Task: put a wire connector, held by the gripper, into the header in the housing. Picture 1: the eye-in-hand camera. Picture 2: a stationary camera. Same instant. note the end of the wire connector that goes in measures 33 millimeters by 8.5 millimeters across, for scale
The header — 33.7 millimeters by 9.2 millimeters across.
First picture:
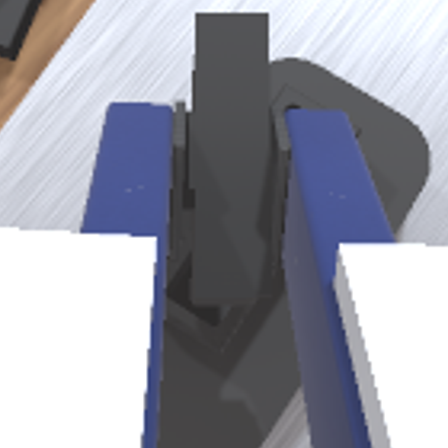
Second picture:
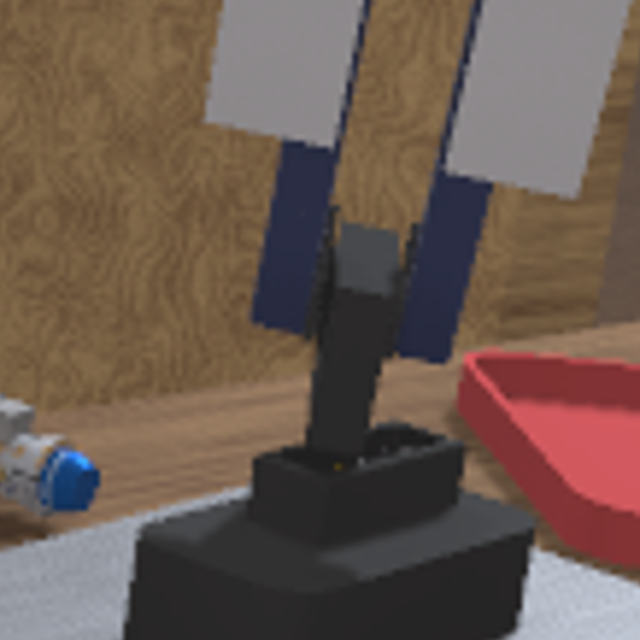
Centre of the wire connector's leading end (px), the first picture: (222, 188)
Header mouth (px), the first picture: (254, 212)
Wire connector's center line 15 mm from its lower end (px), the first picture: (228, 167)
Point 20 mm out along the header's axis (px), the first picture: (259, 180)
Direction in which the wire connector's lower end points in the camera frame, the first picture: [0.03, 0.34, 0.94]
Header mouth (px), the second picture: (363, 447)
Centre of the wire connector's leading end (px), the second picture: (335, 417)
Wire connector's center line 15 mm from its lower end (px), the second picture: (355, 323)
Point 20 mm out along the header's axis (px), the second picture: (384, 319)
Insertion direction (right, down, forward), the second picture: [-0.12, 0.97, 0.22]
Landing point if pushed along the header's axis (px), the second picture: (332, 437)
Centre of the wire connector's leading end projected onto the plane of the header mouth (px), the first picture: (221, 193)
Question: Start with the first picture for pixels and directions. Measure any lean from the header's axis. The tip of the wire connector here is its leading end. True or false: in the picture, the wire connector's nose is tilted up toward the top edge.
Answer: True
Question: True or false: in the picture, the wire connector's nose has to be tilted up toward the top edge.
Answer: False
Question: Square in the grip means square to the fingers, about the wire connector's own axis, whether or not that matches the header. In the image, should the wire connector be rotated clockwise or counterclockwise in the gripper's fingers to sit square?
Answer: clockwise
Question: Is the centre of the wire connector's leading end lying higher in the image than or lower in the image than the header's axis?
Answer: Higher
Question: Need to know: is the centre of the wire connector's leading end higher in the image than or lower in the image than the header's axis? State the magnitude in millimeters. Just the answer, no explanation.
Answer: 3.0 mm higher
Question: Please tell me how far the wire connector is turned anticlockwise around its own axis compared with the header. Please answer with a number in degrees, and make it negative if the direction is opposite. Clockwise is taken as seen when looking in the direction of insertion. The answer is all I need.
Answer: +33
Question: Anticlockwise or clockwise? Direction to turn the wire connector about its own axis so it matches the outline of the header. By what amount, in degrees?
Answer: 33° clockwise
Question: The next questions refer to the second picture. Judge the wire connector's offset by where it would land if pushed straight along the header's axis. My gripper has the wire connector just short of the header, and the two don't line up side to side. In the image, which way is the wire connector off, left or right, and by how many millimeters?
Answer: Left, 4.7 mm
